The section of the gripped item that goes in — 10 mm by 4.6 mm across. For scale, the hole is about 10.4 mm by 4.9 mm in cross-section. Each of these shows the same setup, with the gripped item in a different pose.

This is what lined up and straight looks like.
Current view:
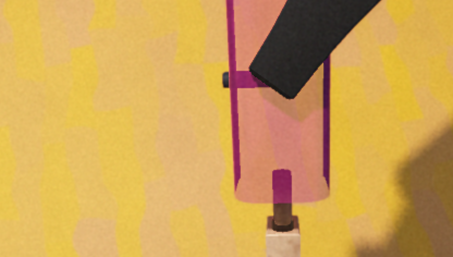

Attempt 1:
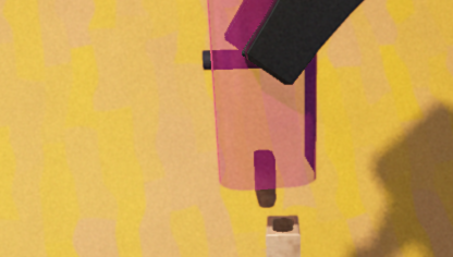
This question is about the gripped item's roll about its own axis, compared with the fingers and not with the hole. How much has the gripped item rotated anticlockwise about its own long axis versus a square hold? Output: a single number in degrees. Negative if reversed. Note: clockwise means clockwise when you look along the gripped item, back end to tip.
-4
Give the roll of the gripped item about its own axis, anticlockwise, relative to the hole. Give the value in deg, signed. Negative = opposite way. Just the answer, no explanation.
+8
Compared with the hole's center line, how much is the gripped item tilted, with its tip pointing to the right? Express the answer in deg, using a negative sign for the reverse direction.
0
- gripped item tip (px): (265, 201)
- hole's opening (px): (282, 224)
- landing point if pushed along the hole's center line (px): (266, 224)

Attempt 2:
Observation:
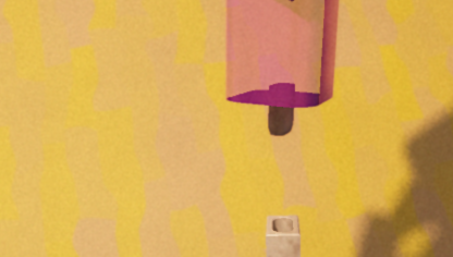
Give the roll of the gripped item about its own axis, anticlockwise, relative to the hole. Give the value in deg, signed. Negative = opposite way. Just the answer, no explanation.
-18
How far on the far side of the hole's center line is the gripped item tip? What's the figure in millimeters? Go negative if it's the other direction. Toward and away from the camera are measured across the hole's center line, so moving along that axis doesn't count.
+5
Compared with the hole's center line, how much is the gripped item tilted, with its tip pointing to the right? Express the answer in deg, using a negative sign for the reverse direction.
-3
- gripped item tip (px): (280, 132)
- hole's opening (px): (282, 224)
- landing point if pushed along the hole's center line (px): (282, 216)

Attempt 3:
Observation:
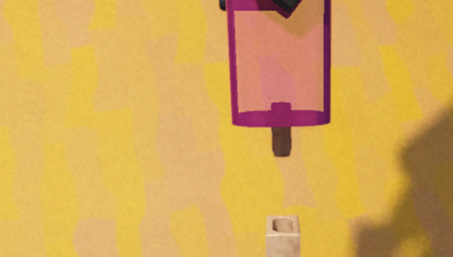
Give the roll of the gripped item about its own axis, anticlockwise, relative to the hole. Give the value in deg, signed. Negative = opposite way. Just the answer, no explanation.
0
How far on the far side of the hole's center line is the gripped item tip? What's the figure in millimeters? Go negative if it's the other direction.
0
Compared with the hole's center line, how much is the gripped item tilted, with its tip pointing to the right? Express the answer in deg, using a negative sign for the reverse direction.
0
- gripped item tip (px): (281, 153)
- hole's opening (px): (282, 224)
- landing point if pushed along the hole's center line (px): (283, 224)

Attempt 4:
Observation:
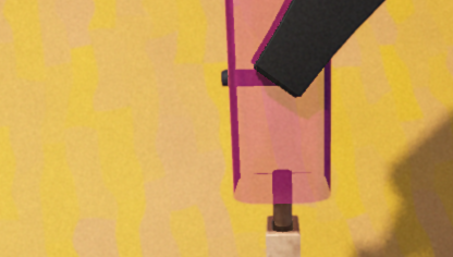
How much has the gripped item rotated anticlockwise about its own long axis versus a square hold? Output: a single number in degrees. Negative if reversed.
-4
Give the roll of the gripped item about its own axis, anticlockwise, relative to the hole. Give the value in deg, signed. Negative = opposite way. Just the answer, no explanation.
0
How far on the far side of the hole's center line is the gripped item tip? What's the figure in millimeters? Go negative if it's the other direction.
-2
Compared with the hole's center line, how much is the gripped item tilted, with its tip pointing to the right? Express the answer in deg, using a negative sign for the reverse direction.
0
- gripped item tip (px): (282, 220)
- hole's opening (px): (282, 224)
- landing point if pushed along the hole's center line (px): (283, 227)

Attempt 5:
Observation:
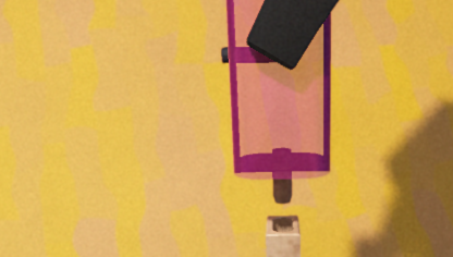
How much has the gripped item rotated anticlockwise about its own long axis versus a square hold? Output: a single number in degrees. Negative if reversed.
0
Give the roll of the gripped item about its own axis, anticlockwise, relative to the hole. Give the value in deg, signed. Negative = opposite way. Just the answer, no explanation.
0
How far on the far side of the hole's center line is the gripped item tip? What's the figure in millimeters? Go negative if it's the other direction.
0
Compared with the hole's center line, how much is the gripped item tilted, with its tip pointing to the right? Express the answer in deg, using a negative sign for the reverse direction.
0
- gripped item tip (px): (282, 198)
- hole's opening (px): (282, 224)
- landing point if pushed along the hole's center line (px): (283, 224)

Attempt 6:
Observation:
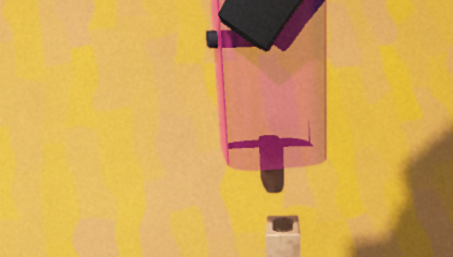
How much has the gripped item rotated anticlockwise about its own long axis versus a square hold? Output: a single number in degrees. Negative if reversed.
+18
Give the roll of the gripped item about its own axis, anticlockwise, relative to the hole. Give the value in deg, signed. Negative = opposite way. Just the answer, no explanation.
+12
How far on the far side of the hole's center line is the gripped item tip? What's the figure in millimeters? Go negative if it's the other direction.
-3
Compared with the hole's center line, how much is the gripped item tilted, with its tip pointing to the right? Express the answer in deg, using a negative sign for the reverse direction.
+1
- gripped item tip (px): (272, 187)
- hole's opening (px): (282, 224)
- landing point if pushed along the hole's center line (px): (273, 228)

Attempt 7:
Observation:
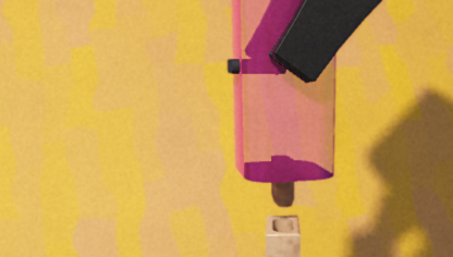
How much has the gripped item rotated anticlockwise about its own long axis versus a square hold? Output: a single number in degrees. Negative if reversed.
0
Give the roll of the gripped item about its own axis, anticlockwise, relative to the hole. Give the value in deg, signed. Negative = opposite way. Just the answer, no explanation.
+13
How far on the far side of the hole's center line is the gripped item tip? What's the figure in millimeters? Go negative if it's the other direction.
+6
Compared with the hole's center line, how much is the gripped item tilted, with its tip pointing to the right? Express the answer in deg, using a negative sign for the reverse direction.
-1
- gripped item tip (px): (282, 203)
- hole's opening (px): (282, 224)
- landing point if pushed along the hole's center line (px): (282, 216)
